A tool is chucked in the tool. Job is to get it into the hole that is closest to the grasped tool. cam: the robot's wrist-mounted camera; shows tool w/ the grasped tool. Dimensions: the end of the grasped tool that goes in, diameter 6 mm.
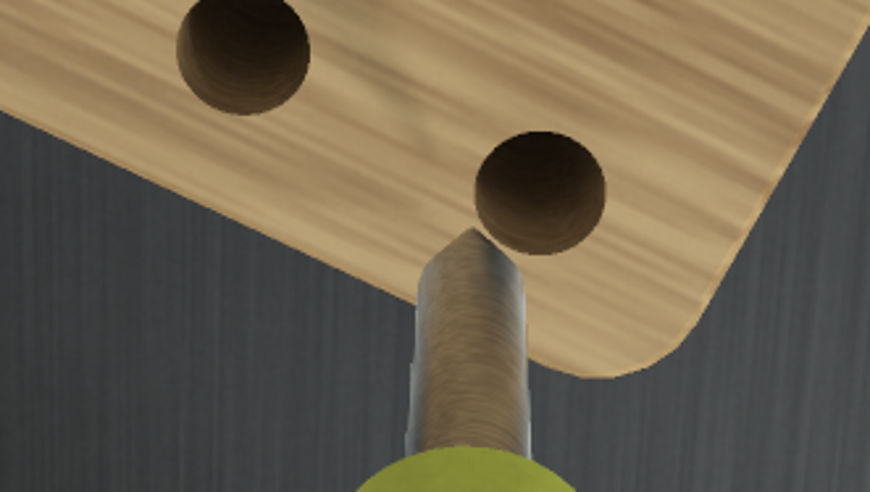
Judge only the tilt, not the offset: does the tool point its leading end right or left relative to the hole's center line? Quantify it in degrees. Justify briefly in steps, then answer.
Leading end at (472, 234)
20 mm back along its center line: (469, 377)
If it were straight, that would be at (469, 377)
The difference has a component of 0.0 px left
At about 19.69 px/mm, that's 0.0 / 19.69 = 0.0 mm
Its tail end leans asin(0.0 / 20) = 0° that way
Final answer: 0°
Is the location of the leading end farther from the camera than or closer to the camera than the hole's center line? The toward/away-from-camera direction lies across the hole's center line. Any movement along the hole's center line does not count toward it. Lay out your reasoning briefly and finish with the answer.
Leading end at (472, 234), hole at (540, 193)
Gap along the axis ≈ 2.9 mm
Pushed straight in, it lands at (472, 217)
Its miss has a component of 22.0 px farther from the camera
Scale that way ≈ 15.64 px/mm
Offset = 22.0 / 15.64 = 1.4 mm
Final answer: farther
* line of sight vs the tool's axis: 21°
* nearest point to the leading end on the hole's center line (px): (541, 210)
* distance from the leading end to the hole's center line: 4.3 mm
